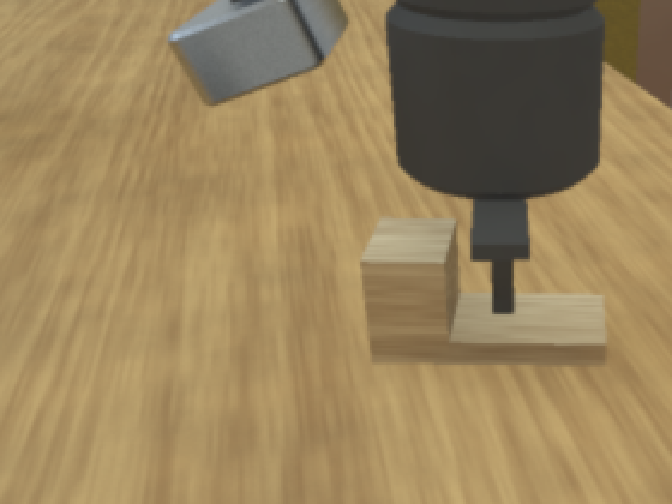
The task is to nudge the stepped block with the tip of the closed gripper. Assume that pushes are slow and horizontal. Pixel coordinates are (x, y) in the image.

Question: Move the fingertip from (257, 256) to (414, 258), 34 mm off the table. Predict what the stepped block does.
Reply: It slides along with almost no turn.
